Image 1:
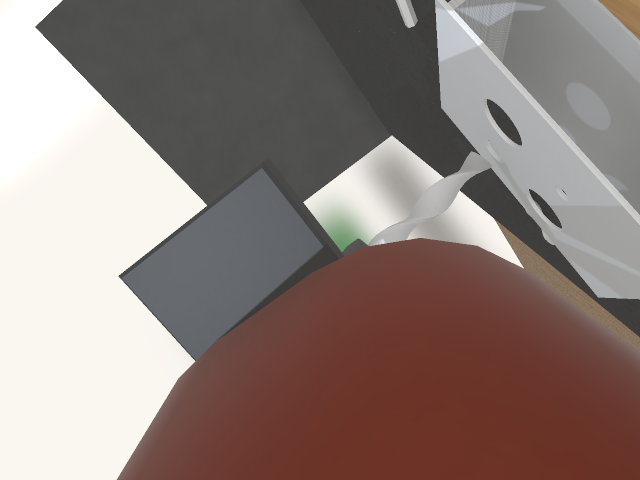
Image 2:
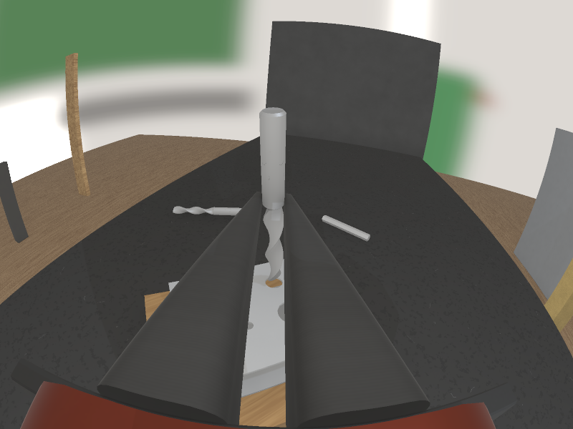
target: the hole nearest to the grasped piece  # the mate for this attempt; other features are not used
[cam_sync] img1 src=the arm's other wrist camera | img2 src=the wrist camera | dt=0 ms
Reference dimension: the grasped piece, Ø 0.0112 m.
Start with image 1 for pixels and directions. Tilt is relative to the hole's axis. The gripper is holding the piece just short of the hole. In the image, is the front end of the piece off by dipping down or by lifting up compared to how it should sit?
up
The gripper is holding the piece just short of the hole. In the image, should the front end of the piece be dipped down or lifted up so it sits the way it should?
down
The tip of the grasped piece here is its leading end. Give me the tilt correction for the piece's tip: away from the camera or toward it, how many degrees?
Toward the camera, 11°
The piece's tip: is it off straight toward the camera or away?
Away, by 11°.
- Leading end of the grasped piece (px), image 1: [481, 159]
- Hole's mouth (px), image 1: [493, 150]
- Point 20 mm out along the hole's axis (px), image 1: [450, 181]
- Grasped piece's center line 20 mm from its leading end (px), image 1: [443, 193]
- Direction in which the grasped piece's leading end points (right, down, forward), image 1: [0.74, -0.67, 0.03]
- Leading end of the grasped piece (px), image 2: [274, 275]
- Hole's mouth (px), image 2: [273, 282]
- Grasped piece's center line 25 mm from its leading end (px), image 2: [274, 250]
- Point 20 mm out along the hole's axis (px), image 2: [275, 258]
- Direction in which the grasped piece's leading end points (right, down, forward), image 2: [-0.02, 0.77, 0.64]
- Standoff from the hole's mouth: 5.7 mm
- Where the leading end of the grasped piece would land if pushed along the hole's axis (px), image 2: [274, 282]
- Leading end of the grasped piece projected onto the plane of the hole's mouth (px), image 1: [493, 150]
